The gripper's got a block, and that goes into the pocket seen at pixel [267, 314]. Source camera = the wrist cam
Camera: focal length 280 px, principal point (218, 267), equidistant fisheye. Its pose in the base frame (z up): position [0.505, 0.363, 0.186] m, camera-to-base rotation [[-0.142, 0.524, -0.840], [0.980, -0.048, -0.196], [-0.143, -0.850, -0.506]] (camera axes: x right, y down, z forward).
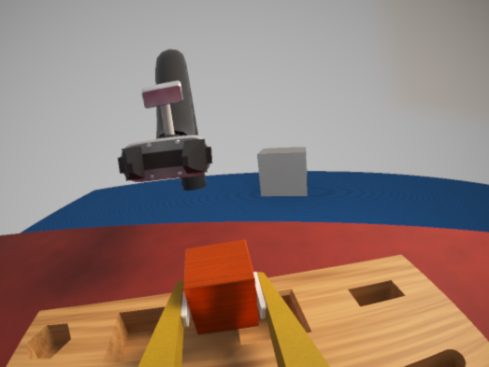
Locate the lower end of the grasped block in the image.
(225, 309)

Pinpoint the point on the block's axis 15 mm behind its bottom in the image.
(220, 279)

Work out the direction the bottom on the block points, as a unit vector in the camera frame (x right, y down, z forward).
[0.15, 0.77, 0.62]

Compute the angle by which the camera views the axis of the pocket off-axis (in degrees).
49

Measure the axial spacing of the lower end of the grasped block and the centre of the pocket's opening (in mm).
3

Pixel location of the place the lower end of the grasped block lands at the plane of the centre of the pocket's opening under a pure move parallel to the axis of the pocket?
(226, 314)

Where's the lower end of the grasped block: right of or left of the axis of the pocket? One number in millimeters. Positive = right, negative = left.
-15

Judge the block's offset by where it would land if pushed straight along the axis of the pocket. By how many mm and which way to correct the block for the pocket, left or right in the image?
15 mm right

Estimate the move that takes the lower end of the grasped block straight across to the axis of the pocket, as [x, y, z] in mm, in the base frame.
[0.5, 15.5, 0.0]

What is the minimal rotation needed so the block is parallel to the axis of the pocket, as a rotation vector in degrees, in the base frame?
[1, -8, 0]

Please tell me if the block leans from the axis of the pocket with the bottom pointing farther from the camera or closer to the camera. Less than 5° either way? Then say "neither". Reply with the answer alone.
Farther

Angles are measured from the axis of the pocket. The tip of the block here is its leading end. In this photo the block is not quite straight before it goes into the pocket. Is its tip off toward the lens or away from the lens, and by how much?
Away from the lens, 8°

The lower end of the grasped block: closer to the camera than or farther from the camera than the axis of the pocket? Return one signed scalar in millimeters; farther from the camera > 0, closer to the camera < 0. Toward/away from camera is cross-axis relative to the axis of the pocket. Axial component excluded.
3

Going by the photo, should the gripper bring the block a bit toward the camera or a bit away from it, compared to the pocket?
A bit toward the camera, 3 mm.
